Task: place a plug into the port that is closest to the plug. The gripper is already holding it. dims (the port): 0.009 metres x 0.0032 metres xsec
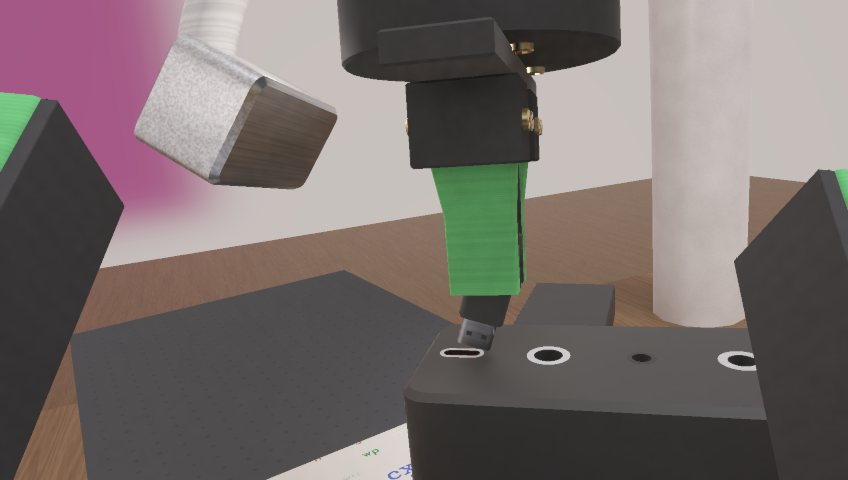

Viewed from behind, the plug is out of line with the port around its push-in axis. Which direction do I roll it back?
Clockwise
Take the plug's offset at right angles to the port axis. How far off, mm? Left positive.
-2.9 mm
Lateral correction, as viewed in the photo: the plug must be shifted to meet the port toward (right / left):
Left
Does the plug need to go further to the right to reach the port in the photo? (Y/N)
N
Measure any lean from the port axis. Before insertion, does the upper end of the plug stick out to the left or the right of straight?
right
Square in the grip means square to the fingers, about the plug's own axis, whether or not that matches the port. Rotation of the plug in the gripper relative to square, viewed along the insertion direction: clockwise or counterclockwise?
Counterclockwise
